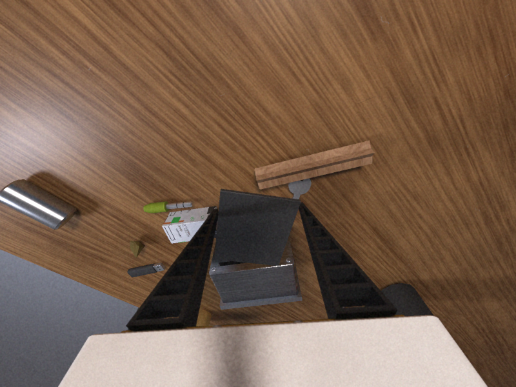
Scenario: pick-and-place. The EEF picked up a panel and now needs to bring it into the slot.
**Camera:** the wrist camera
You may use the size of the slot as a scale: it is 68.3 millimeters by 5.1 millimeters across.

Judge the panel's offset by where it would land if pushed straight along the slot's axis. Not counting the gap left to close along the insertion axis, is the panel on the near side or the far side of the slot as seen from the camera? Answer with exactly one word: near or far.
near
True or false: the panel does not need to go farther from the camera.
False
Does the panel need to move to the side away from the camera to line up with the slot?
Yes
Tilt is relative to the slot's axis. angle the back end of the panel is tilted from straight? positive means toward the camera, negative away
+7°
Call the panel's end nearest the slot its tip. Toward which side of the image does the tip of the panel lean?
Left
